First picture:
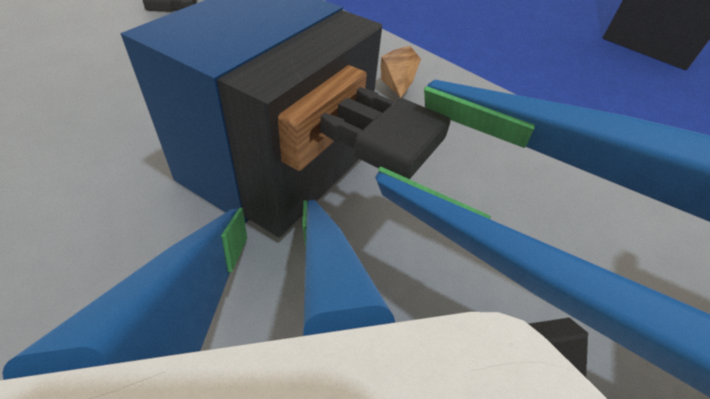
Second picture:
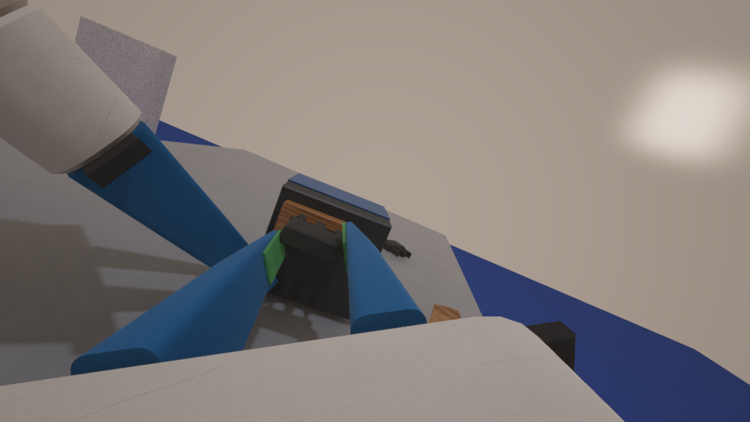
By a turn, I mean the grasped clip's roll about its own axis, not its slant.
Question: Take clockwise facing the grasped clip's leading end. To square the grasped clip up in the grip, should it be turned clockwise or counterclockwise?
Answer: Clockwise

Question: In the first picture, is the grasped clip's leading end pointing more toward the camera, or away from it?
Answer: Away

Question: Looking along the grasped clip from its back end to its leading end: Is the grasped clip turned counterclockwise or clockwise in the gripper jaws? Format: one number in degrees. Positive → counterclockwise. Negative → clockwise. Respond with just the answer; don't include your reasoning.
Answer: -30

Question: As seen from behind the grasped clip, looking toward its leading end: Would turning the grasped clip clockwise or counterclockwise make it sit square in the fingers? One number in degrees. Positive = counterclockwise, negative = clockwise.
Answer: +30
